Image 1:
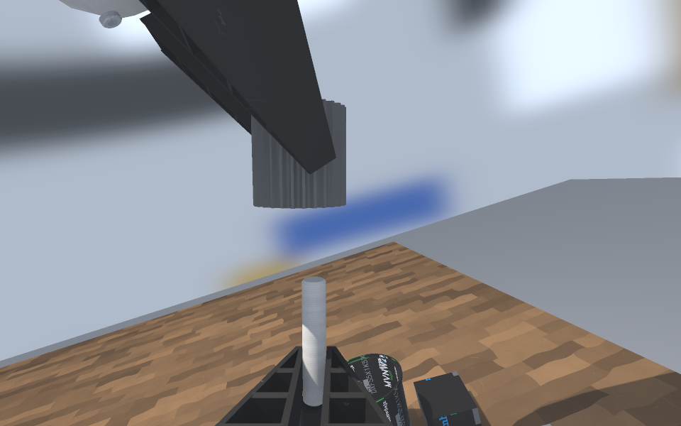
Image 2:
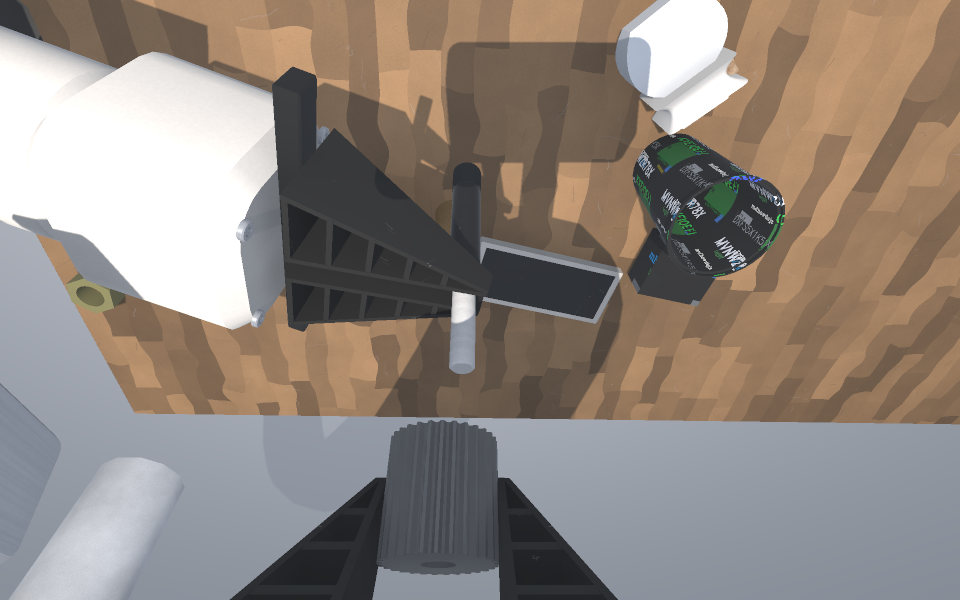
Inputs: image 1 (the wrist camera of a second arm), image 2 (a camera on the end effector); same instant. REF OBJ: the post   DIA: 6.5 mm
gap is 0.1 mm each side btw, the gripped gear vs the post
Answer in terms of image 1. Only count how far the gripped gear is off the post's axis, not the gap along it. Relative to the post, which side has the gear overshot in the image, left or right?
Left
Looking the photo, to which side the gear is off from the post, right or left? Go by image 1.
Left
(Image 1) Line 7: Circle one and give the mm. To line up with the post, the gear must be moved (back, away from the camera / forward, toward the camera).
Back, away from the camera, 3.9 mm
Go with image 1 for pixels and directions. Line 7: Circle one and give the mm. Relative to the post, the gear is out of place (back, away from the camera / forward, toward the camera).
Forward, toward the camera, 3.9 mm
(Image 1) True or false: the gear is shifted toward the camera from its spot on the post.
True
